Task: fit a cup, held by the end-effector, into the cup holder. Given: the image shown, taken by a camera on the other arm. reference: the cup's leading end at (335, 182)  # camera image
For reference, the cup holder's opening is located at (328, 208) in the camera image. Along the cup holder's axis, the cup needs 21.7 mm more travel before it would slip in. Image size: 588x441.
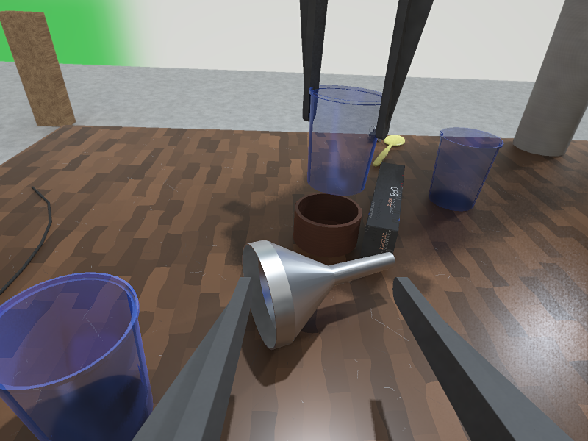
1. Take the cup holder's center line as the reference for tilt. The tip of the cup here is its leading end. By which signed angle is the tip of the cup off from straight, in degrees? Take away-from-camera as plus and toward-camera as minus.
-3.4°
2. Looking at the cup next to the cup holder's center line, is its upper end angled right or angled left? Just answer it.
Right
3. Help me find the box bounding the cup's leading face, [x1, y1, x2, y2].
[307, 171, 364, 195]
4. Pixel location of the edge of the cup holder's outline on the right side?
(358, 211)
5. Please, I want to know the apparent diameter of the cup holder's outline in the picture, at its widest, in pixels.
60 px
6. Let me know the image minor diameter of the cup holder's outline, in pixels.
31 px
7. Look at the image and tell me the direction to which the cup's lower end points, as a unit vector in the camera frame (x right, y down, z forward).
[-0.08, 0.86, 0.50]
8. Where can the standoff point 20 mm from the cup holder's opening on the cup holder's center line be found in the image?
(330, 185)
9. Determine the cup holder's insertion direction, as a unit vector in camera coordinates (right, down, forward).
[-0.04, 0.84, 0.54]
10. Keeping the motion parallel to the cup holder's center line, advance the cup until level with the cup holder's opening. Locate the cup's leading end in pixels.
(332, 207)
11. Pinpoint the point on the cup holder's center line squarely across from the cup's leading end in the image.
(330, 183)
